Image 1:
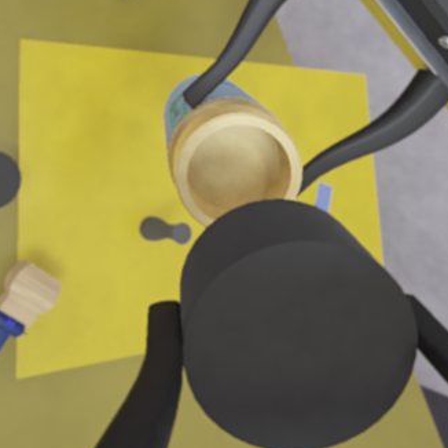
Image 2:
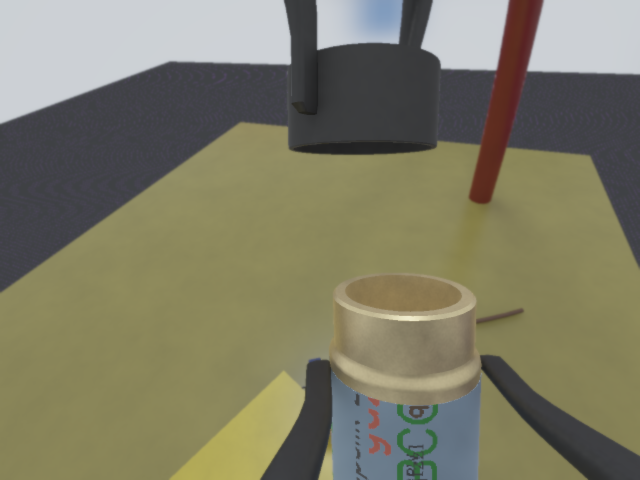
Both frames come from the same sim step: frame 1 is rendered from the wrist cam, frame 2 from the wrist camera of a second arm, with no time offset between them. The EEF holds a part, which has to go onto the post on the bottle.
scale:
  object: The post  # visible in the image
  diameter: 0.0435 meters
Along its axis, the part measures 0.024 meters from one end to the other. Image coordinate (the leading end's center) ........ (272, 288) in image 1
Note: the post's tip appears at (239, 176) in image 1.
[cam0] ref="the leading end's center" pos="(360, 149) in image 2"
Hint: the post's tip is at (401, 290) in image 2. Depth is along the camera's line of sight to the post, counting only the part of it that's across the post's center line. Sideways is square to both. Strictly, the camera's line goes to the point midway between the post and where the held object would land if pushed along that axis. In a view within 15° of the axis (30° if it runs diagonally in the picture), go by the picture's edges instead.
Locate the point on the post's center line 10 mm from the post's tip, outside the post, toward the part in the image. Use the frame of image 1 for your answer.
(244, 186)
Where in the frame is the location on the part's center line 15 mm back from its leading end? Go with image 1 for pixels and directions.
(288, 324)
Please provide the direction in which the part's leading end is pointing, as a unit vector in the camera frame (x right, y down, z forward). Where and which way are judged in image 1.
[-0.01, -0.18, 0.98]
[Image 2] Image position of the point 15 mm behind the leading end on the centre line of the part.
(361, 101)
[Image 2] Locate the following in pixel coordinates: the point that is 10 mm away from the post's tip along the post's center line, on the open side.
(401, 259)
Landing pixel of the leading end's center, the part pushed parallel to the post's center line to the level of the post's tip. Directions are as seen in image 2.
(363, 283)
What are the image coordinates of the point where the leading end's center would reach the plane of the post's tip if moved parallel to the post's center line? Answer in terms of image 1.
(240, 215)
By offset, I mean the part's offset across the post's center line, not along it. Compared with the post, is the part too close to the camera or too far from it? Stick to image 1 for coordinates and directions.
Too far
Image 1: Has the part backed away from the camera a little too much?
Yes
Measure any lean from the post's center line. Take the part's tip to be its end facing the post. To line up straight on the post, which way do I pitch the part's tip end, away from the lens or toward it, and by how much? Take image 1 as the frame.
Toward the lens, 2°
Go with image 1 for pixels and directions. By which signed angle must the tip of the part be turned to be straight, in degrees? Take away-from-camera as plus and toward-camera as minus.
-2°
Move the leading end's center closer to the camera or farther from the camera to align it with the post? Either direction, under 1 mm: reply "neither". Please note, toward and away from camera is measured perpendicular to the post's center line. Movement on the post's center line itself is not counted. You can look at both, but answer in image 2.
Closer
